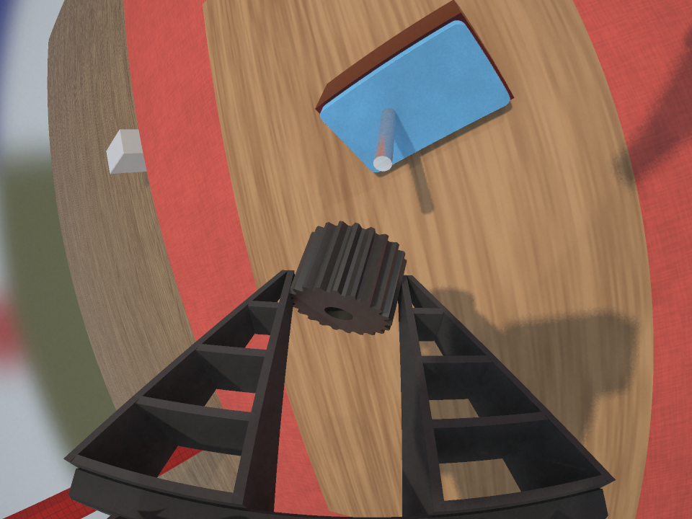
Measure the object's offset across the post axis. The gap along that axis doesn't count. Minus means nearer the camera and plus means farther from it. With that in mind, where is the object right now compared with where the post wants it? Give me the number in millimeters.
-3.4 mm
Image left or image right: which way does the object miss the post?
Image left
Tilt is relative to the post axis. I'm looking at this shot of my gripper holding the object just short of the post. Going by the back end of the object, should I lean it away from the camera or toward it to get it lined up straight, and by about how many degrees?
Toward the camera, 10°
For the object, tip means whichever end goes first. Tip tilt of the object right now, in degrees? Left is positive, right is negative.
-7°
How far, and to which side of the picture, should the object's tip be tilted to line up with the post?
7° to the left
